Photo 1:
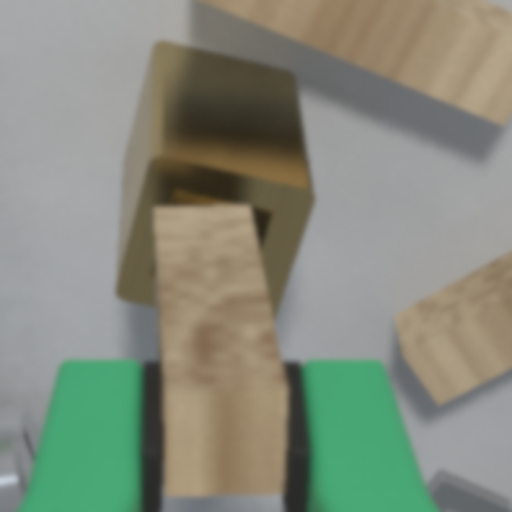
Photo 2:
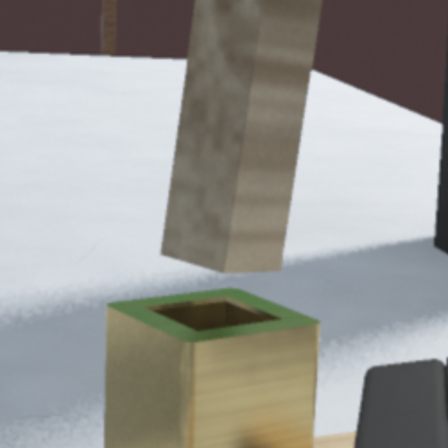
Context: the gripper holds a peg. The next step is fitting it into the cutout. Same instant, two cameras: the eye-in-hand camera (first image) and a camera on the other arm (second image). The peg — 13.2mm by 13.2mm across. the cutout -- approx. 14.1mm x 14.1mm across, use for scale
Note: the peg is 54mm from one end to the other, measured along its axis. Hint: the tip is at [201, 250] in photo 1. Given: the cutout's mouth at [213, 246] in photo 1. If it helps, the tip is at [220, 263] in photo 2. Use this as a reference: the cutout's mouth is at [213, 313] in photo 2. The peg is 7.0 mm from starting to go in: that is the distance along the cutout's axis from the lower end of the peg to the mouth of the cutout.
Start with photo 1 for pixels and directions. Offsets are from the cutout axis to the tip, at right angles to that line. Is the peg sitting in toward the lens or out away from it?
in
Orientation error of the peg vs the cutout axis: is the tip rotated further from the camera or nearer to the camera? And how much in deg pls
further, 7°
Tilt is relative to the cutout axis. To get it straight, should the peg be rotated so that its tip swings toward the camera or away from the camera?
Toward the camera
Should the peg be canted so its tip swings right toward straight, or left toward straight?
Right
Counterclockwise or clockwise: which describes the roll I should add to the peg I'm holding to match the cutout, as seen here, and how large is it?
Clockwise, 14°.
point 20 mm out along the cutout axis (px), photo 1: [216, 320]
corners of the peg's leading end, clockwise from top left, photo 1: [154, 207], [249, 205], [247, 293], [155, 294]
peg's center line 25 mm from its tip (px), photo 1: [211, 329]
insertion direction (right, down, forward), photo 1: [0.00, -0.60, 0.80]
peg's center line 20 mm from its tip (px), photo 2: [239, 134]
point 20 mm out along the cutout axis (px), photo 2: [217, 183]
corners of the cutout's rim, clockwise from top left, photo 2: [148, 307], [226, 297], [278, 318], [198, 330]
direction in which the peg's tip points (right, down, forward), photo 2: [-0.17, 0.97, 0.16]
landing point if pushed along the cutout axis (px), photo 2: [219, 307]
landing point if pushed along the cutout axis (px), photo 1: [201, 226]
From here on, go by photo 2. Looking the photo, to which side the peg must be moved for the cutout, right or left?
Left
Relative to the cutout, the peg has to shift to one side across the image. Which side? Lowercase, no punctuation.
left
